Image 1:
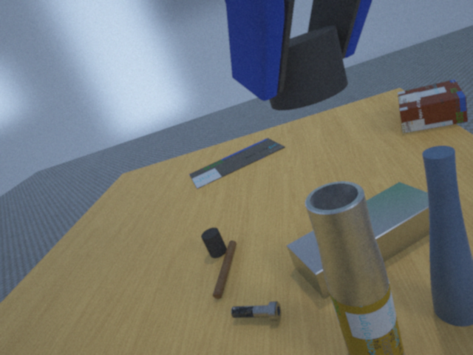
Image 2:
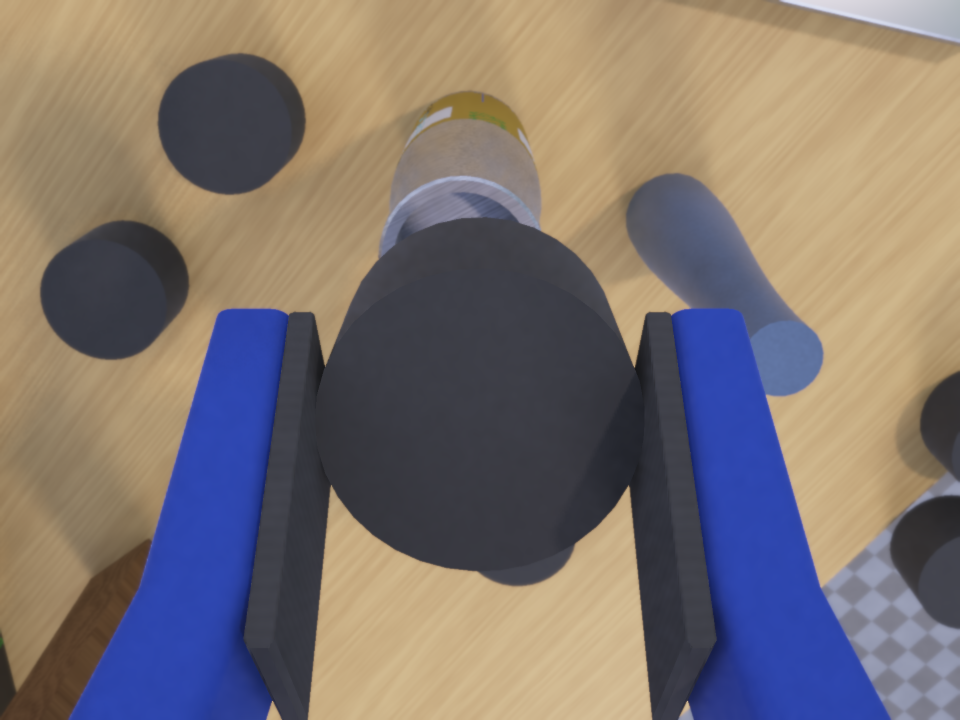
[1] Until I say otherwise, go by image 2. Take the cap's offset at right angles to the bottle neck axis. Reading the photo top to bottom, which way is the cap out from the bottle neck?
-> Toward the top
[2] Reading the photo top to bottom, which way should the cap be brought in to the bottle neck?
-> Toward the bottom
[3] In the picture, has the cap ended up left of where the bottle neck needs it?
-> No
